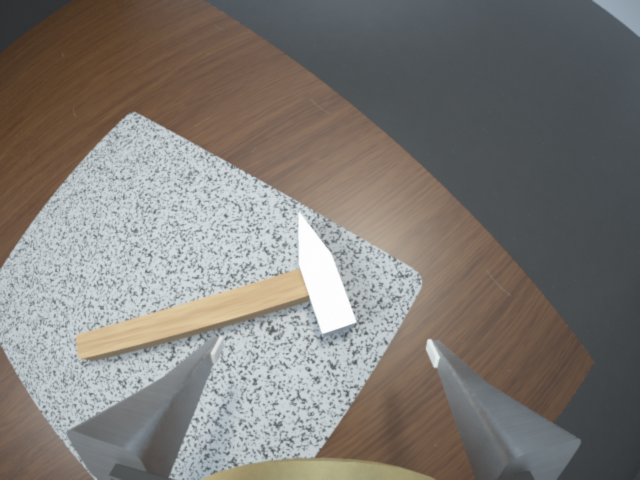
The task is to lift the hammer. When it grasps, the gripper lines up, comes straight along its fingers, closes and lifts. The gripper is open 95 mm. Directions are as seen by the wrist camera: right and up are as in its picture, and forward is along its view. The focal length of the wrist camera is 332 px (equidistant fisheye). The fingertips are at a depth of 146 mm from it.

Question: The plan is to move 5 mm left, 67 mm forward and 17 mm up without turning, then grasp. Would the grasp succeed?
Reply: No

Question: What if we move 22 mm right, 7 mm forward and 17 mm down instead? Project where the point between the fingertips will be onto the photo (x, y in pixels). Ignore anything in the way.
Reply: (369, 373)

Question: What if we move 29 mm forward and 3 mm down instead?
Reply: (324, 335)

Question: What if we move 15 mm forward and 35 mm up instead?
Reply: (325, 266)

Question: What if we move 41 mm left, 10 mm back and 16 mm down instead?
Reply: (234, 382)
